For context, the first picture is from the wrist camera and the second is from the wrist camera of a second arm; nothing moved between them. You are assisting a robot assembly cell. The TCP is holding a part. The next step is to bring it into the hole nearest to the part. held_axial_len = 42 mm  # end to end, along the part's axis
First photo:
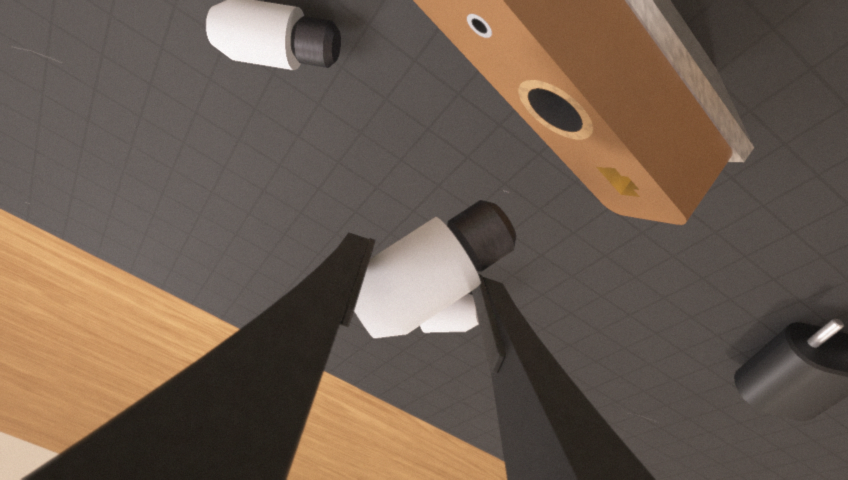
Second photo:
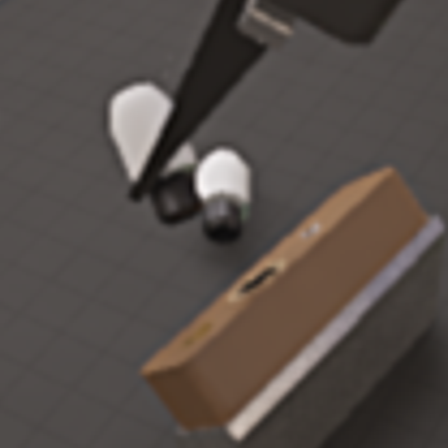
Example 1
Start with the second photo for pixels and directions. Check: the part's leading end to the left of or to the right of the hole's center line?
Left
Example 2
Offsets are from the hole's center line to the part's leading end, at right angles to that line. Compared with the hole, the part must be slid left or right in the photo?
Right
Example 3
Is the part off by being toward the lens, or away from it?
Toward the lens, 3 mm.
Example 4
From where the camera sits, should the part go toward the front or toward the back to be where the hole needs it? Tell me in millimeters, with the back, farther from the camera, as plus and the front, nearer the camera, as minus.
+3 mm
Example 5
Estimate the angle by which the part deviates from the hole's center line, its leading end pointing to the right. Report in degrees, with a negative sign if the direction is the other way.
-12
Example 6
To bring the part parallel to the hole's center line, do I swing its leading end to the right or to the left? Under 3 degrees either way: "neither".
Right
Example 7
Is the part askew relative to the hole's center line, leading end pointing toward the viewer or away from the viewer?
Toward
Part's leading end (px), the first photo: [503, 220]
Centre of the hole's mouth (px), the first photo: [554, 110]
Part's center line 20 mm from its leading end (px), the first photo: [436, 264]
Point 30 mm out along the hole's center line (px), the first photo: [483, 206]
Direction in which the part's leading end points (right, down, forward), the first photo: [0.83, -0.54, 0.11]
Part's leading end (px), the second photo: [185, 219]
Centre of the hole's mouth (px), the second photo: [257, 280]
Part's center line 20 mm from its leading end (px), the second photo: [159, 159]
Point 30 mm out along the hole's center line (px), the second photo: [201, 201]
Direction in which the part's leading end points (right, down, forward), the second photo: [0.40, 0.90, -0.16]
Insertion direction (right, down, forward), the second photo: [0.56, 0.82, 0.14]
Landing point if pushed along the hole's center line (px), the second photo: [238, 295]
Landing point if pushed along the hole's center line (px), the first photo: [569, 131]
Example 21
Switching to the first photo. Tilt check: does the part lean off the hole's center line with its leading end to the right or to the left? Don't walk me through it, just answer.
Right
